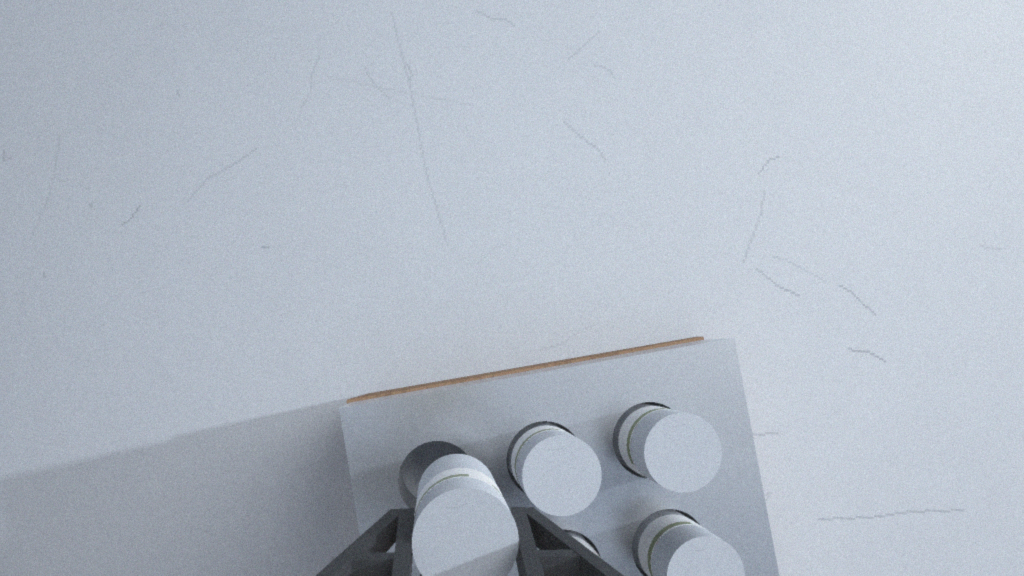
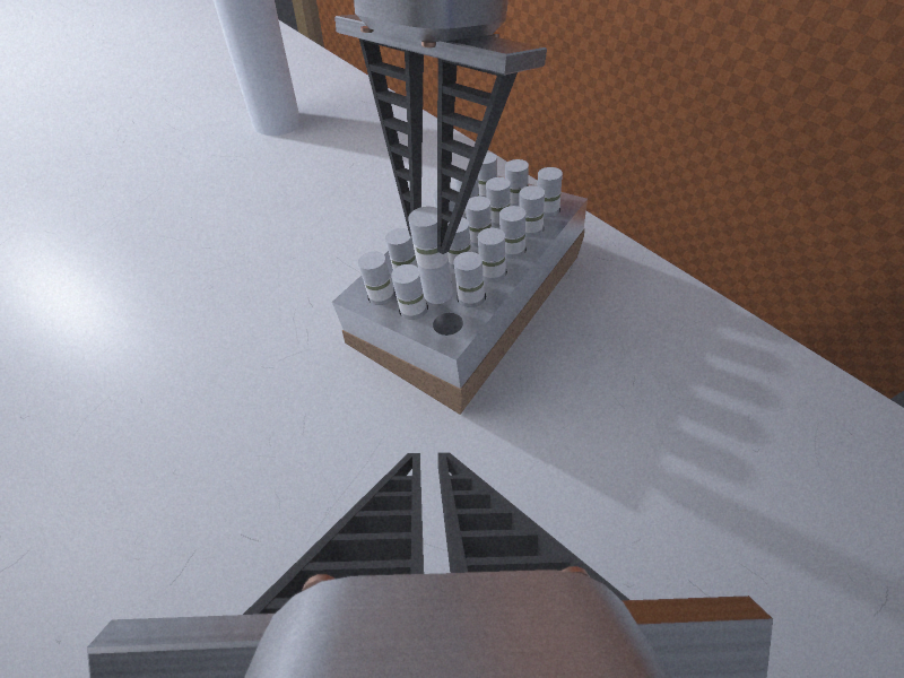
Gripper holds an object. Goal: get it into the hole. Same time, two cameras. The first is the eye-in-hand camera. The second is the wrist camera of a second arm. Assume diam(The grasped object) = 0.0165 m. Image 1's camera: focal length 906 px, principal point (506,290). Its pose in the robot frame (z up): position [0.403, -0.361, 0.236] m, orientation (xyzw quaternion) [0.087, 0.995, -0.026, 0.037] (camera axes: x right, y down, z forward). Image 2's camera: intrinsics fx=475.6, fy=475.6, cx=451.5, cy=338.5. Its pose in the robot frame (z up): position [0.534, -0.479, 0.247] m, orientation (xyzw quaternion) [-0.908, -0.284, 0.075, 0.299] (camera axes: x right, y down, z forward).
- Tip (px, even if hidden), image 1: (456,492)
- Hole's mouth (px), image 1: (437,480)
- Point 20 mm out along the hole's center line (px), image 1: (437,492)
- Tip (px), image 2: (438,294)
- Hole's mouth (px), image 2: (447,323)
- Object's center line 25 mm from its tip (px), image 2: (432,260)
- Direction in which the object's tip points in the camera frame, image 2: [0.10, 0.65, 0.75]
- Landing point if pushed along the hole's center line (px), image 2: (442,320)
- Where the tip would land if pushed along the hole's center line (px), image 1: (454,479)
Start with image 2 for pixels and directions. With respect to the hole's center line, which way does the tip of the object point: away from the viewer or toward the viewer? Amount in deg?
0.1° away
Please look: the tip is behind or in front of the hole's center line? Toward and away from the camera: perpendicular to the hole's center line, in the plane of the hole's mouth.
Behind
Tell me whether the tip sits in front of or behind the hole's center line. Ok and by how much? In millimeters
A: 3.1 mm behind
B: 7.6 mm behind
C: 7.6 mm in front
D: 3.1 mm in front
A
